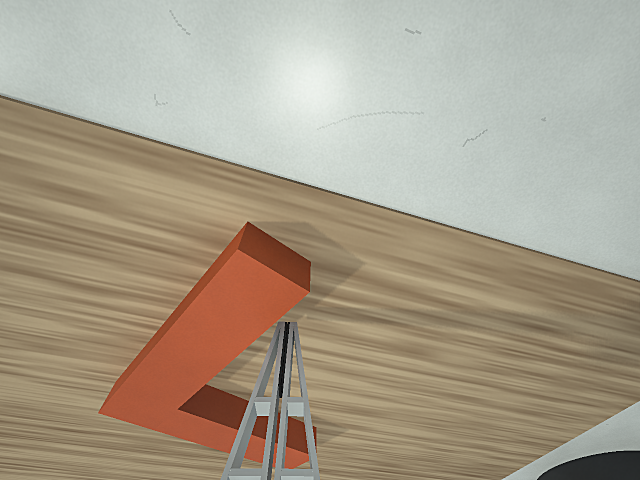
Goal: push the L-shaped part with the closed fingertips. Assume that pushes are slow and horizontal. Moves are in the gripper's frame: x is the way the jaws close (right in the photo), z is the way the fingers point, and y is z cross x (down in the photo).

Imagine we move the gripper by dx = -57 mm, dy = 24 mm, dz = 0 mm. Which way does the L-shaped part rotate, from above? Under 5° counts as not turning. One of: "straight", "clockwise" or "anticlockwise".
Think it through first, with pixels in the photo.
The push goes from (287, 328) to (156, 362).
In the photo, it goes mostly left.
The center of mass is at (215, 385).
The push's line passes above the center of mass.
Pushing left, above the center of mass, turns it counterclockwise.
Answer: anticlockwise

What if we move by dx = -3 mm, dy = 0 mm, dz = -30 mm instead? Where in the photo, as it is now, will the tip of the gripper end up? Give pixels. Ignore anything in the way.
(269, 407)
